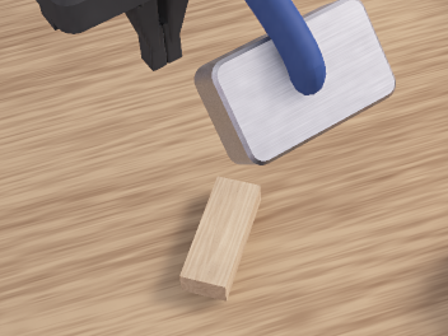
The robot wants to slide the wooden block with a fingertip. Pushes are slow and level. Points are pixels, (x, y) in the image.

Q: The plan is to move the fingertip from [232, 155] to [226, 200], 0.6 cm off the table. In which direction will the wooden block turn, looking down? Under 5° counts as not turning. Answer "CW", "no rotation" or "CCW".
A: no rotation
